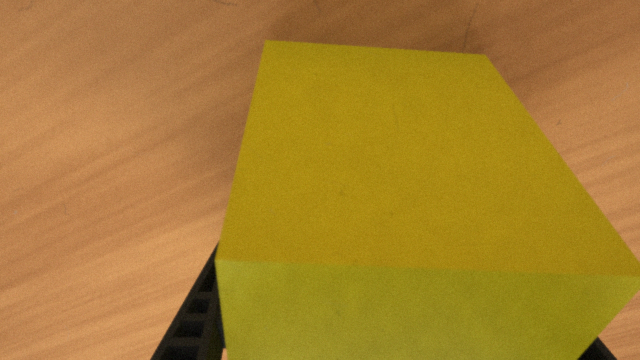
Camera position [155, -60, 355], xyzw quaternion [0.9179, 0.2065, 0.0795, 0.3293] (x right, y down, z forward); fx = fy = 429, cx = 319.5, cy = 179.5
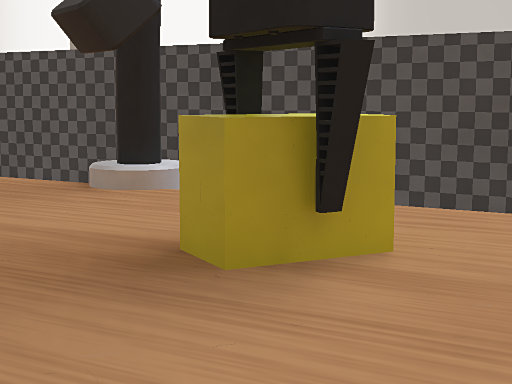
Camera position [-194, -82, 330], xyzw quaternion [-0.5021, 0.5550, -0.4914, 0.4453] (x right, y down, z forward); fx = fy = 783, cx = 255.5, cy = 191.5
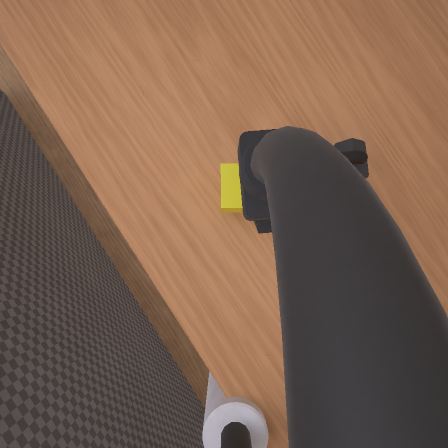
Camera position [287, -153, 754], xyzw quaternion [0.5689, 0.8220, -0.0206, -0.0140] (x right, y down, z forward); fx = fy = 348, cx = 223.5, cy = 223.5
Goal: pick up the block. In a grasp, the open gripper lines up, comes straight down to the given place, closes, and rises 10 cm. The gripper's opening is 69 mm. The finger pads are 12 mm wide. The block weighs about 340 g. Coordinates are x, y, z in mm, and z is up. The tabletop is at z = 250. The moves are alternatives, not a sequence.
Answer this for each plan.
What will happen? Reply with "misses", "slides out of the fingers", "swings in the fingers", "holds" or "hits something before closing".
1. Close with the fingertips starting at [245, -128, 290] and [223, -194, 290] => slides out of the fingers
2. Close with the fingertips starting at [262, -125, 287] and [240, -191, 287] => slides out of the fingers
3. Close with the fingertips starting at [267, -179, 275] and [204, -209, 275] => misses
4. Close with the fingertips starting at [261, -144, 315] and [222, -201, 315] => slides out of the fingers
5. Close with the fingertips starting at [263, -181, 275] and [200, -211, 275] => misses
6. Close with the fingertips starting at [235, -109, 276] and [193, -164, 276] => hits something before closing
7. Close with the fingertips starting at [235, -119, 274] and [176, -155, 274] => holds
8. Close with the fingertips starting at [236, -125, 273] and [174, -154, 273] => holds
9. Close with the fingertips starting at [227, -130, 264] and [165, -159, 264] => hits something before closing
